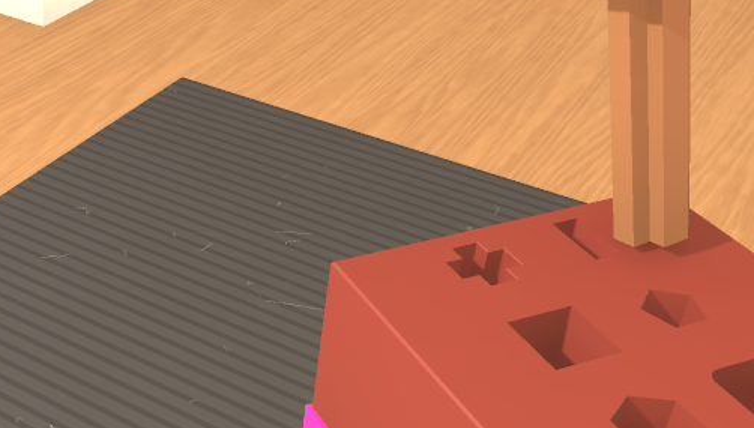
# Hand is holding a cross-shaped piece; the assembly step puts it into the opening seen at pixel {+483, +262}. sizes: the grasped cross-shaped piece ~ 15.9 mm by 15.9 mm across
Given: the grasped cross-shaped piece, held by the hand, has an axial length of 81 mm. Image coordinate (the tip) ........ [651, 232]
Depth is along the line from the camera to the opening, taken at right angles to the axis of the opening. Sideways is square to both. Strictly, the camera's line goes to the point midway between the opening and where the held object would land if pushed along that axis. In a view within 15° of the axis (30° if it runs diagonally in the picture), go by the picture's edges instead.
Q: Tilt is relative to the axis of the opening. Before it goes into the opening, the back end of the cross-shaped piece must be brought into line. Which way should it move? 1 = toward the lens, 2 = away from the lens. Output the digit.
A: 1
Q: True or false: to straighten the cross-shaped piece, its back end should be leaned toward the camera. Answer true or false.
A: true
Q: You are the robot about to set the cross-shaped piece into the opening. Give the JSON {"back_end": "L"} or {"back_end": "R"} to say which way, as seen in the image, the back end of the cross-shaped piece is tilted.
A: {"back_end": "L"}
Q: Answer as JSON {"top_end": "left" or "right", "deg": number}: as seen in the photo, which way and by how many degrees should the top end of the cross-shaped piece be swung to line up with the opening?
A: {"top_end": "right", "deg": 15}
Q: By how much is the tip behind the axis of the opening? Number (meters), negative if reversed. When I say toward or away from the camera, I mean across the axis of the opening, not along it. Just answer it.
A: 0.0260
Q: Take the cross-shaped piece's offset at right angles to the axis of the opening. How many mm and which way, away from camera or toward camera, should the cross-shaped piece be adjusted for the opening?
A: 26.0 mm toward the camera.
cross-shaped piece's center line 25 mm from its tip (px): [650, 135]
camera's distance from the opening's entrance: 28.0 cm
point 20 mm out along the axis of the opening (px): [500, 190]
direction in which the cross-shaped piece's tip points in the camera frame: [0.22, 0.87, 0.44]
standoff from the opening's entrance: 0.0025 m
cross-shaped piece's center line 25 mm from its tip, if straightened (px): [681, 140]
